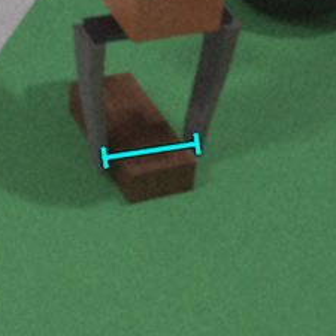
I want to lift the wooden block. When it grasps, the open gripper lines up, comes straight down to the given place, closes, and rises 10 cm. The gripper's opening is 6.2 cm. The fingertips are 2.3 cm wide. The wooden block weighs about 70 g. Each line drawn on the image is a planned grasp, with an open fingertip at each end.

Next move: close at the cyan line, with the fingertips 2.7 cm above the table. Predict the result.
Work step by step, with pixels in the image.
Open fingertips: [104, 157] and [197, 143]
Way in: clear.
Between the pads: nothing. They close 0.2 cm short of it.
Answer: The fingers miss it, and close on air.
